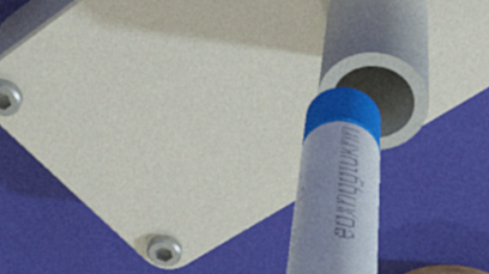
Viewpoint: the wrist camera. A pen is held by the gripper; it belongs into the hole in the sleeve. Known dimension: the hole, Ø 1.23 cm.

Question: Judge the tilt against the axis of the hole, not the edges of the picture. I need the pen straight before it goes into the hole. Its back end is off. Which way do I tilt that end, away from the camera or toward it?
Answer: Away from the camera.

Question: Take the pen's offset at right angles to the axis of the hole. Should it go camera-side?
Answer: No.

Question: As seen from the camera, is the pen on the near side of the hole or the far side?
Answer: near

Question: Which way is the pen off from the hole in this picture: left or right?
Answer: left
